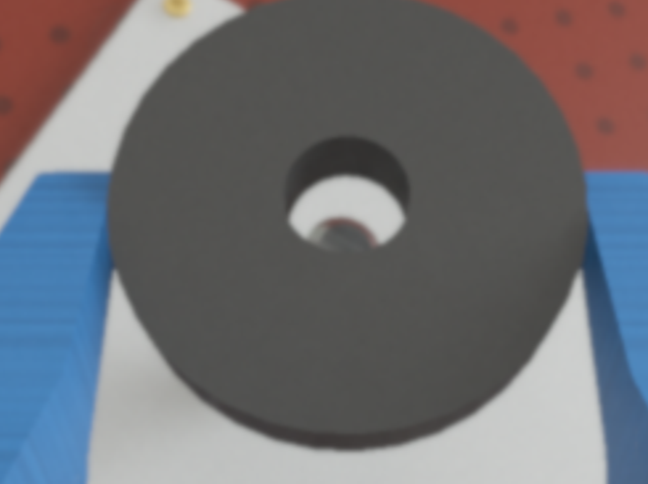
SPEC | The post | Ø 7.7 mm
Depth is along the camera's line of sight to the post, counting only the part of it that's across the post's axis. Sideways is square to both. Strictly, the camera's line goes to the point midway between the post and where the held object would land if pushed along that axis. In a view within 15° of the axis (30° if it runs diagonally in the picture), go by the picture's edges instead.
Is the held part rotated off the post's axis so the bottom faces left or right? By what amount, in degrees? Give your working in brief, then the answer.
Bottom at (346, 230)
10 mm back along its center line: (346, 186)
If it were straight, that would be at (371, 188)
The difference has a component of 22.3 px left
At about 12.34 px/mm, that's 22.3 / 12.34 = 1.8 mm
Its rear end leans asin(1.8 / 10) = 10° that way, so its bottom points right
Answer: right, 10°
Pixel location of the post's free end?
(345, 249)
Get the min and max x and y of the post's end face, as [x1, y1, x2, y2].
[318, 223, 372, 275]
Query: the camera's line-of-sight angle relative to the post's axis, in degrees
23°
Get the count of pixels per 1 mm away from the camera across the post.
9.9
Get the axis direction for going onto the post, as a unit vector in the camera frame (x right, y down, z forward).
[-0.19, 0.35, 0.92]
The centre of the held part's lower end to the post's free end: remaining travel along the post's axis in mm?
4.0 mm
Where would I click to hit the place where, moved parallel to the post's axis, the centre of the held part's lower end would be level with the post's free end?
(338, 245)
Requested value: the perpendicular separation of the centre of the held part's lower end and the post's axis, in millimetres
0.8 mm
